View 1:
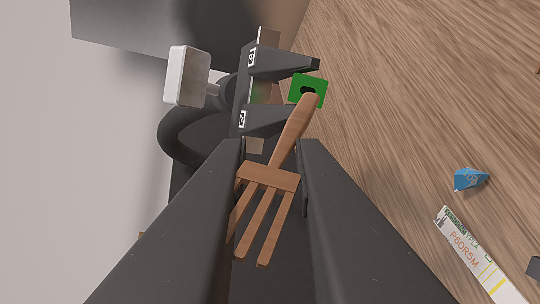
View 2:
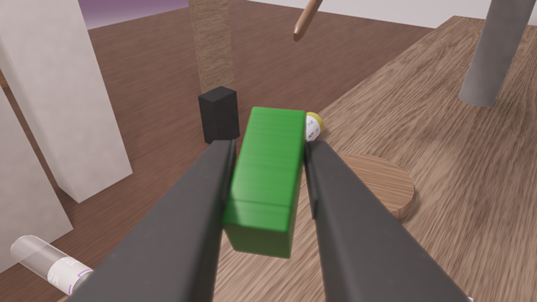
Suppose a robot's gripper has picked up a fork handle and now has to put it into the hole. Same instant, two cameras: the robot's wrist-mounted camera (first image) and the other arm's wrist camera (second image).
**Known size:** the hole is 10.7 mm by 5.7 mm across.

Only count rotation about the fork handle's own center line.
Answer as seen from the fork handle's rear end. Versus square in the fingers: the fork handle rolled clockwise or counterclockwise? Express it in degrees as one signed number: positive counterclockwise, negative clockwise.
-8
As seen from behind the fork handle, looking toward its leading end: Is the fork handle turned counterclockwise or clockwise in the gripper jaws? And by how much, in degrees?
clockwise, 8°
